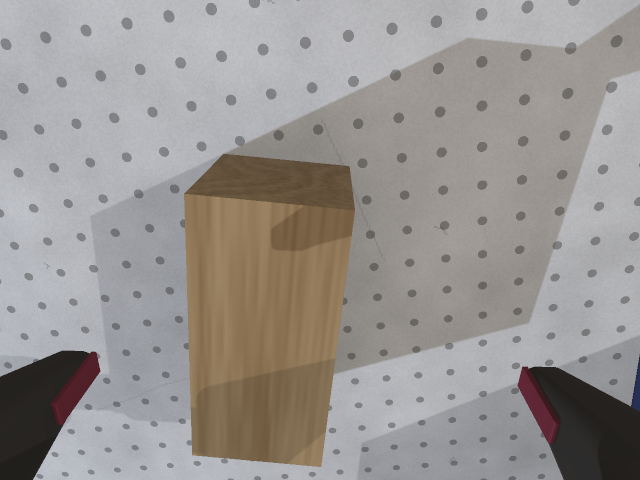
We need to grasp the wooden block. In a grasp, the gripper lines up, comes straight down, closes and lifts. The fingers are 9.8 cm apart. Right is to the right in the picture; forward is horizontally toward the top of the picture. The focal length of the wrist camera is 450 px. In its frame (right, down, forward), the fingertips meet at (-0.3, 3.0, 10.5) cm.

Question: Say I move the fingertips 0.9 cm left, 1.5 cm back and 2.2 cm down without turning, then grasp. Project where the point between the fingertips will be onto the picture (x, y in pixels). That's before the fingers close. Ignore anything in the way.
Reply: (279, 359)

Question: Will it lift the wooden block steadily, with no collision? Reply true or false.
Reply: false

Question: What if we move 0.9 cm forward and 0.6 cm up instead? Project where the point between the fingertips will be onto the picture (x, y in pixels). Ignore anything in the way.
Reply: (304, 350)

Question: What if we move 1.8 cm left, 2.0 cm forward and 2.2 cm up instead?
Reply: (196, 354)
